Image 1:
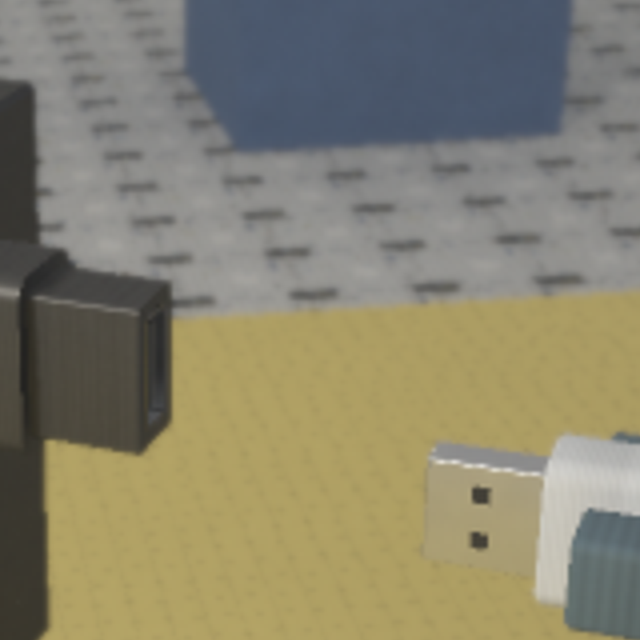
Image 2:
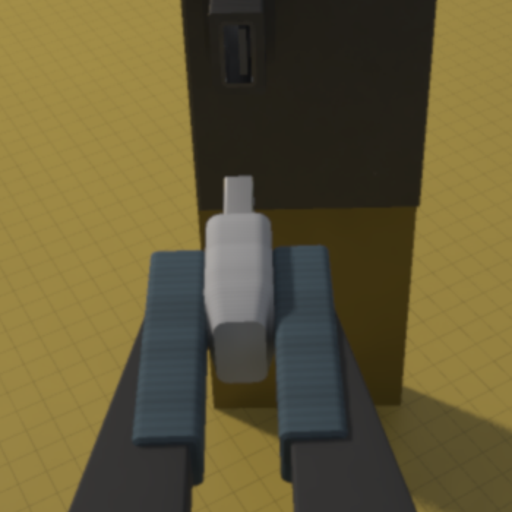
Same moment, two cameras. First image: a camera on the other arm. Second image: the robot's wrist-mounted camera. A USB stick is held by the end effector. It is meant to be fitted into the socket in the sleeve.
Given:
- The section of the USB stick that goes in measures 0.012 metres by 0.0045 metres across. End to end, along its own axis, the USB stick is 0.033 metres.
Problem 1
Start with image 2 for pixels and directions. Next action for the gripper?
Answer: Shift the USB stick 1.3 mm left and 10.4 mm toward the camera. Then slide it straight in.
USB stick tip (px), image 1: (429, 500)
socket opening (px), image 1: (155, 368)
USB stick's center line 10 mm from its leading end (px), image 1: (527, 515)
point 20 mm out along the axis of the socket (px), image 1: (334, 396)
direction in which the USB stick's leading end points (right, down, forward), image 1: [-0.90, -0.14, 0.42]
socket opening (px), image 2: (237, 54)
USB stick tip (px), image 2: (240, 204)
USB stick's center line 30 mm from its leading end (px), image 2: (240, 336)
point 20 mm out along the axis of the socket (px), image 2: (235, 116)
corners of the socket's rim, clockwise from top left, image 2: (223, 25), (250, 24), (252, 83), (226, 83)
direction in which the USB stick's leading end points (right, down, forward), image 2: [-0.02, -0.59, 0.81]
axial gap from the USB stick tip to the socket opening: 30.4 mm
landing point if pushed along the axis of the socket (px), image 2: (243, 102)
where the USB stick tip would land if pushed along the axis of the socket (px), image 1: (157, 451)
